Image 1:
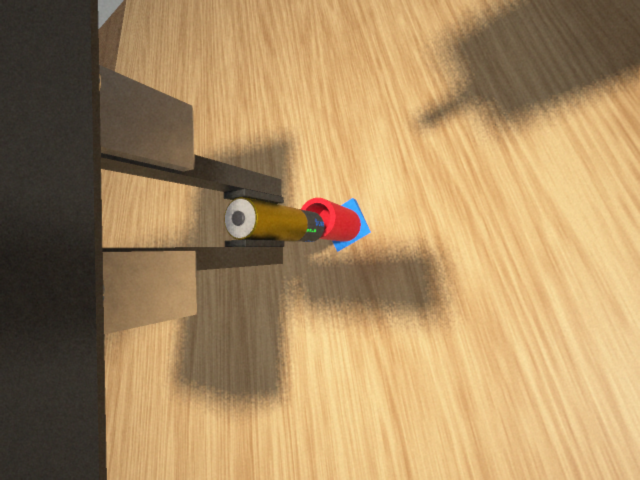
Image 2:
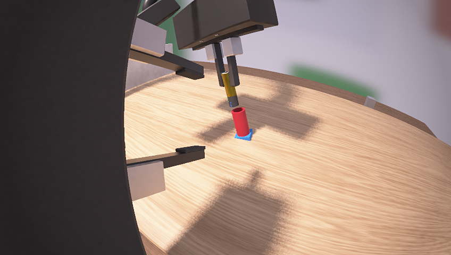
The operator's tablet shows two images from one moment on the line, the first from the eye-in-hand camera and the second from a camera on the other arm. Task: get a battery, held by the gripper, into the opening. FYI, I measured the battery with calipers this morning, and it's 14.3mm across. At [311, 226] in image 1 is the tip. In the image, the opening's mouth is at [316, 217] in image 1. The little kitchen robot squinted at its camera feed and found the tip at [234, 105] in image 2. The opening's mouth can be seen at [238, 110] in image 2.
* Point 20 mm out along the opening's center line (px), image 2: [235, 97]
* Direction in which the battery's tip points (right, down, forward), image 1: [0.44, -0.01, 0.90]
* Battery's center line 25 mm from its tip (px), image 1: [281, 223]
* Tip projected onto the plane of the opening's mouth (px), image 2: [235, 109]
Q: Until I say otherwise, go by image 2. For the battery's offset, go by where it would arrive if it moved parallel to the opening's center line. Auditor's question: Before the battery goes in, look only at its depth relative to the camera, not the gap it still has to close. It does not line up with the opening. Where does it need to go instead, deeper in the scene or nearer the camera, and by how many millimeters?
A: Nearer the camera, 3 mm
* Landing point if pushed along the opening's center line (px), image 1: [317, 228]
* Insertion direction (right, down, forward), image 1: [0.41, 0.02, 0.91]
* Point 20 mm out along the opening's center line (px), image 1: [296, 212]
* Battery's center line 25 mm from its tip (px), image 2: [230, 89]
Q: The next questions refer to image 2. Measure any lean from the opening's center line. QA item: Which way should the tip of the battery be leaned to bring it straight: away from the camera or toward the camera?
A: The tip should be leaned 2° away from the camera.
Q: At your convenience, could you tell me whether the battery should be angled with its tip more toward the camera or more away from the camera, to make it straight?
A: Away
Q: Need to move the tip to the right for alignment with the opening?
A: Yes
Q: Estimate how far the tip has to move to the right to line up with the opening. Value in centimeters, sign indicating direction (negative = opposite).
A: +0.4
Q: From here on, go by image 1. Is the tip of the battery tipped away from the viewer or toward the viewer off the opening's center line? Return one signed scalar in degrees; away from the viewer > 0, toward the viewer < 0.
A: -1
